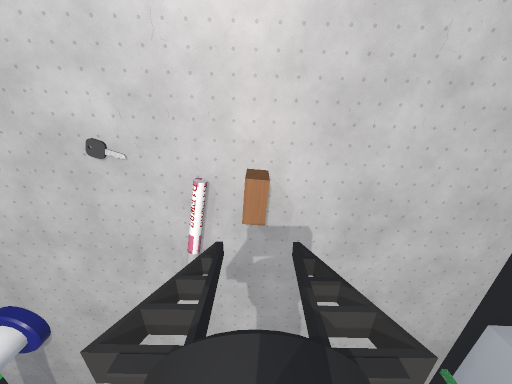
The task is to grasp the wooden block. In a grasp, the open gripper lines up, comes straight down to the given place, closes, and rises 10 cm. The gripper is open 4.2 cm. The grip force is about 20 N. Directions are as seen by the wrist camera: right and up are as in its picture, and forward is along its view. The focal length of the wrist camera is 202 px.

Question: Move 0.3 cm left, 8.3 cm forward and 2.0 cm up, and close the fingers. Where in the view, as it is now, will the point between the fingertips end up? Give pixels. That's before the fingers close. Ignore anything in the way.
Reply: (254, 206)

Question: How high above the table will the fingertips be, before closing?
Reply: 4.2 cm

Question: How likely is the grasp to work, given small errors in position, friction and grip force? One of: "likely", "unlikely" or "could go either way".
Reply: unlikely

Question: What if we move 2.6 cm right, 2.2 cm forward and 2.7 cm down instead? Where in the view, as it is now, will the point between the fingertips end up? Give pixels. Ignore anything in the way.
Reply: (293, 277)

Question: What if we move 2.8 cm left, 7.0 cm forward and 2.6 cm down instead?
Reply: (228, 255)

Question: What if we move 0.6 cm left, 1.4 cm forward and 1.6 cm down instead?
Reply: (248, 265)

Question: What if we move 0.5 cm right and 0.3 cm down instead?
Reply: (266, 252)

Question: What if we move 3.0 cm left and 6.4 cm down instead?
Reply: (208, 353)

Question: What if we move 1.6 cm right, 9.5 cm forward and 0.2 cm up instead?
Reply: (271, 221)

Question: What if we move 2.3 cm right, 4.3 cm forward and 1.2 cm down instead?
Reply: (284, 248)

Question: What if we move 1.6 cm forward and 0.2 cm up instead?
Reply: (257, 238)
